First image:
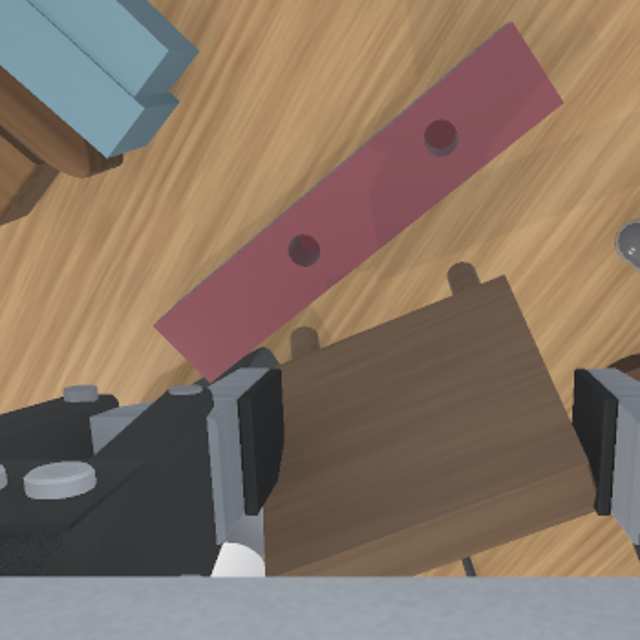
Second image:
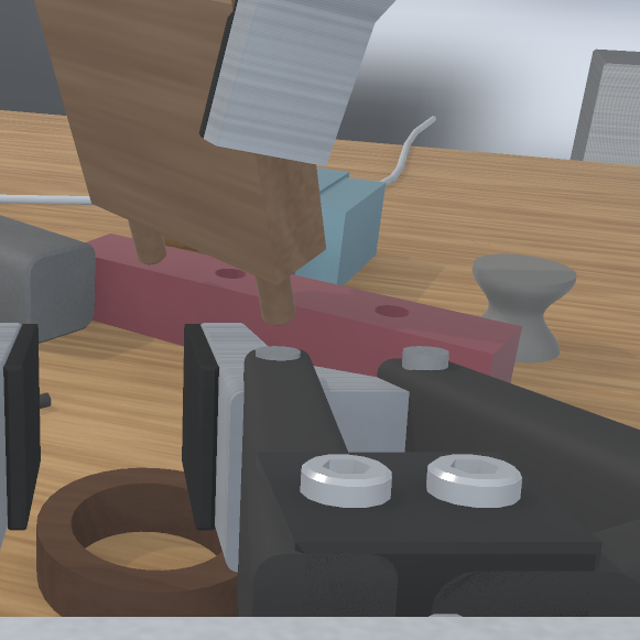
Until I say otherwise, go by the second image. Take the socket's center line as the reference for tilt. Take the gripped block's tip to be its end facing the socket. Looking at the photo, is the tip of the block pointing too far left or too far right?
It's pointing too far right.
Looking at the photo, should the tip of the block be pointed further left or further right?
It should be pointed further left.
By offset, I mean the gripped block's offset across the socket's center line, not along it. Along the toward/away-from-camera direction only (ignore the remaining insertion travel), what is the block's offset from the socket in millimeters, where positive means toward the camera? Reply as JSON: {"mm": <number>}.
{"mm": 12}
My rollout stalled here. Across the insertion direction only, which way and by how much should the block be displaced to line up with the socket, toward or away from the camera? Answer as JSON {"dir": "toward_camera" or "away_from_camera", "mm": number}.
{"dir": "away_from_camera", "mm": 12}
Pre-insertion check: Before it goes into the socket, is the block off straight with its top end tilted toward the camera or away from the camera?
Its top end is tilted 18° toward the camera.
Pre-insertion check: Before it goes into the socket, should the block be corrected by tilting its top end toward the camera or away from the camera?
Its top end should be tilted 18° away from the camera.
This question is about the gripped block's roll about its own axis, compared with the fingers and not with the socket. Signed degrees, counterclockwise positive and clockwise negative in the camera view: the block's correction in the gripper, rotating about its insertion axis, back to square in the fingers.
-19°
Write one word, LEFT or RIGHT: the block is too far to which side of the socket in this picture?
LEFT
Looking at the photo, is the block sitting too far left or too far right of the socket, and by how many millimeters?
Too far left, 20 mm
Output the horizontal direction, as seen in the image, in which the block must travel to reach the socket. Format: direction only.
right
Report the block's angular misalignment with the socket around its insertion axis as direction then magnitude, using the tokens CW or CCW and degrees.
CW 17
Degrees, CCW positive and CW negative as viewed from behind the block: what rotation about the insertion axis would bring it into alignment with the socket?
17°
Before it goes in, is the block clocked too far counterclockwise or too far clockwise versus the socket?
clockwise
